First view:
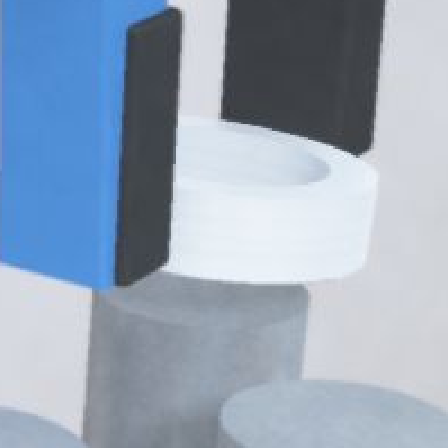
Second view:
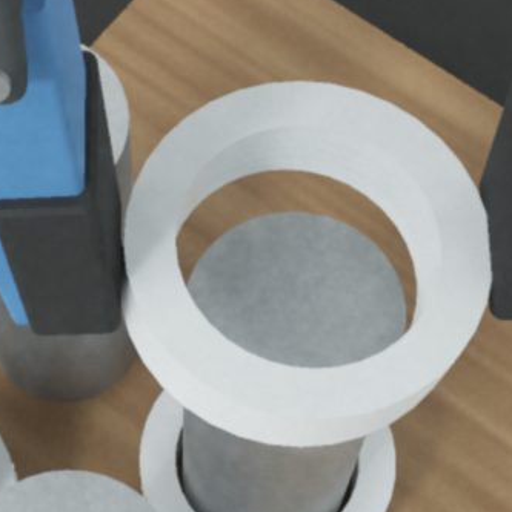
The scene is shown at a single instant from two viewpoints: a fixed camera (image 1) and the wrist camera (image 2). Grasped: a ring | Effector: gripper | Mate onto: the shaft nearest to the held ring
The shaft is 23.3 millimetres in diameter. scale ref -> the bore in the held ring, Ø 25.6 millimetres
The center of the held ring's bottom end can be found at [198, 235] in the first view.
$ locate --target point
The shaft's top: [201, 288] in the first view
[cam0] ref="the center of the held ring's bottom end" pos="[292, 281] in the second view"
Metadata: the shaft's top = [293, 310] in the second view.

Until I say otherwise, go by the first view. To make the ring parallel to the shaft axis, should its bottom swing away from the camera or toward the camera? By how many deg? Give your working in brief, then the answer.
Bottom at [198, 235]
10 mm back along its center line: [212, 145]
If it were straight, that would be at [206, 146]
The difference has a component of 2.2 px away from the camera
At about 2.77 px/mm, that's 2.2 / 2.77 = 0.8 mm
Its upper end leans asin(0.8 / 10) = 5° that way, so its bottom points toward the camera
Answer: 5° away
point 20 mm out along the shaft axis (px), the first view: [217, 111]
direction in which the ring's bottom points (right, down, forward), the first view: [-0.11, 0.95, 0.29]
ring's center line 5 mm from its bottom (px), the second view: [300, 261]
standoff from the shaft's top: 6.1 mm
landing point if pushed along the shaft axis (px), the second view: [288, 305]
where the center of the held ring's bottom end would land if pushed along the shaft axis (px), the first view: [193, 288]
